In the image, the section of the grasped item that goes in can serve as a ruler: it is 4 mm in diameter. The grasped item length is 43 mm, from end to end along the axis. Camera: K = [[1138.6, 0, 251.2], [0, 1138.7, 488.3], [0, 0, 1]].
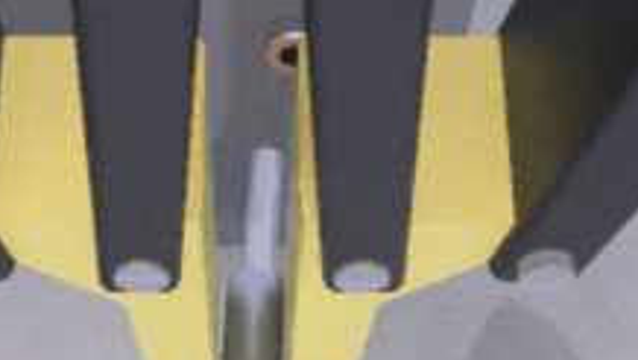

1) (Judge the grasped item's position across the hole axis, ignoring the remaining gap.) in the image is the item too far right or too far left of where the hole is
too far left

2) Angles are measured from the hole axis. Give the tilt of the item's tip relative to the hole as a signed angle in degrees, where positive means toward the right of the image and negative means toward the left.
+4°

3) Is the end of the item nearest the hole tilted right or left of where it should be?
right

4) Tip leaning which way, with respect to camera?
Toward the camera.

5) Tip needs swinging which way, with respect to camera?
Away from the camera.
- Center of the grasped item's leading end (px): [267, 153]
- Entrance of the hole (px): [294, 55]
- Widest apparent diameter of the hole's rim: 32 px
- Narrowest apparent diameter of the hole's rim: 22 px
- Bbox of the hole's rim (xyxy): [278, 44, 311, 66]
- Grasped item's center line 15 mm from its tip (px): [258, 260]
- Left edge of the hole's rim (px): [278, 56]
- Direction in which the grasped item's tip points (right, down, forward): [0.07, -0.96, 0.28]
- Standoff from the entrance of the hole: 15.2 mm
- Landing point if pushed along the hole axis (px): [266, 53]
